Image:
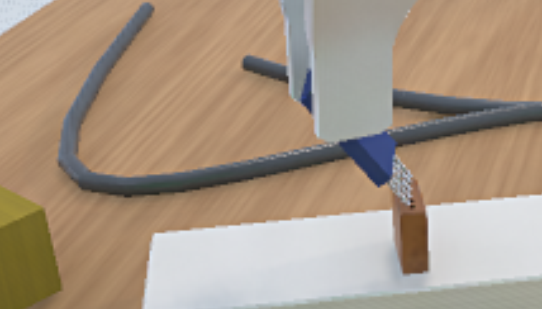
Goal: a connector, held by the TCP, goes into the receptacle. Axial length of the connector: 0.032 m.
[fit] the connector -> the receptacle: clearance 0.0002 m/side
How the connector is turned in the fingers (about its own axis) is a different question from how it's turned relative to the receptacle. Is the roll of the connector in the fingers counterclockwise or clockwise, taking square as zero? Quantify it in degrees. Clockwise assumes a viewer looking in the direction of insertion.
clockwise, 21°
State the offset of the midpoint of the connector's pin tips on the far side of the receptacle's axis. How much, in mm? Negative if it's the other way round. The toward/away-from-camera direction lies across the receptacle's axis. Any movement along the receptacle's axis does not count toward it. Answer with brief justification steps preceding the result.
Leading end at x=409, y=190, receptacle at x=408, y=195
Gap along the axis ≈ 2.7 mm
Pushed straight in, it lands at x=410, y=202
Its miss has a component of 6.7 px toward the camera
Scale that way ≈ 2.2 px/mm
Offset = 6.7 / 2.2 = 3.0 mm
=> -3.0
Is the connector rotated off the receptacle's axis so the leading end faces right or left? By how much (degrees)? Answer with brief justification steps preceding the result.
Leading end at x=409, y=190
30 mm back along its center line: x=318, y=87
If it were straight, that would be at x=403, y=53
The difference has a component of 87.3 px left
At about 5.11 px/mm, that's 87.3 / 5.11 = 17.1 mm
Its top leans asin(17.1 / 30) = 35° that way, so its leading end points right
=> right, 35°
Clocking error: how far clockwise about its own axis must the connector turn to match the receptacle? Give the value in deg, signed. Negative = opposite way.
-13
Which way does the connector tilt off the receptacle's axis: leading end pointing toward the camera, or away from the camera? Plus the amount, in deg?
away, 4°
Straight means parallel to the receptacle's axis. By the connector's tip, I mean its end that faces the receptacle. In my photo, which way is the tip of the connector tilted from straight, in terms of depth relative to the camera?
Away from the camera
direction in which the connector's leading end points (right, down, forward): [0.63, 0.66, 0.42]
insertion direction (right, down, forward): [0.07, 0.86, 0.50]
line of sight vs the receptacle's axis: 63°
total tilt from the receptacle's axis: 35°
